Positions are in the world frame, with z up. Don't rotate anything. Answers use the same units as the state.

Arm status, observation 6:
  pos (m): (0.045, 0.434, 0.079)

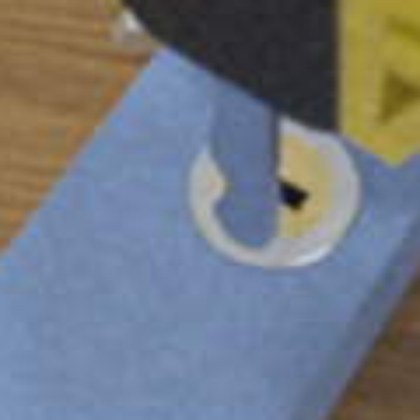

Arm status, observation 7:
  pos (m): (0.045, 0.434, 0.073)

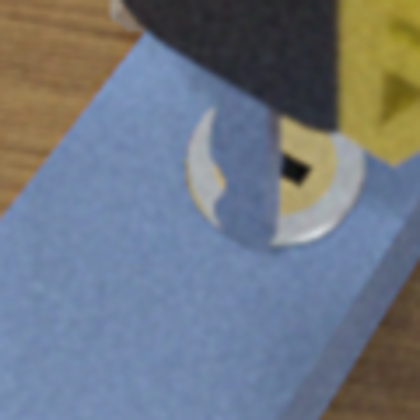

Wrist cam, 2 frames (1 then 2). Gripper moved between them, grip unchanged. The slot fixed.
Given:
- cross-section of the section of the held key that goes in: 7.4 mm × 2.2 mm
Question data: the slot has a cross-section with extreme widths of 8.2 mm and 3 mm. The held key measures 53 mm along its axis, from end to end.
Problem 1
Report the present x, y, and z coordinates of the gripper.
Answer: (0.045, 0.434, 0.073)
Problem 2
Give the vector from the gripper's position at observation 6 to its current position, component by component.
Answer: (0.000, 0.000, -0.006)
